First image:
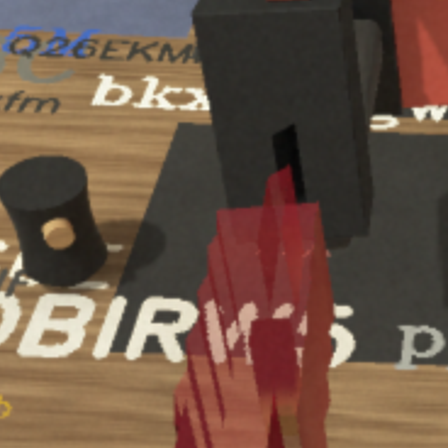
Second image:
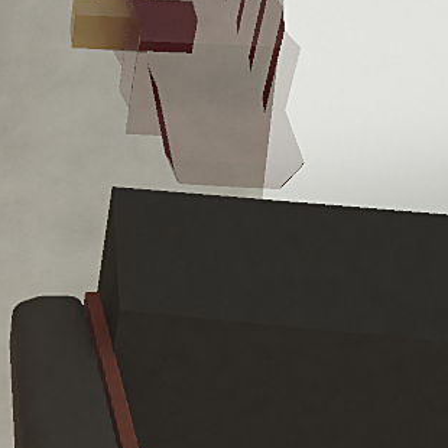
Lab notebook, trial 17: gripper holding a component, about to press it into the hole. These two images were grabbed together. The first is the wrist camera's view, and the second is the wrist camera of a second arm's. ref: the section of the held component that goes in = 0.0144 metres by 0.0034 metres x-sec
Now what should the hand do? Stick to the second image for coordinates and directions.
Swing the component's tail end 3 degrees away from the camera, pivoting on its tip. Move the component 0.0018 m left and 0.0011 m away from the camera. Then slide it straight in.
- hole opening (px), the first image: (289, 168)
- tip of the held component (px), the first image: (285, 208)
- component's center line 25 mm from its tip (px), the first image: (272, 302)
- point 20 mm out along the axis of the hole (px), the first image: (273, 226)
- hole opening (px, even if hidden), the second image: (238, 290)
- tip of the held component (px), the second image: (232, 174)
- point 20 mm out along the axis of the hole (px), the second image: (213, 169)
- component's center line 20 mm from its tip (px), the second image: (204, 72)
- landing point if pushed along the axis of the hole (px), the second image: (255, 278)
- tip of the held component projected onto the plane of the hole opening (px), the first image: (298, 160)
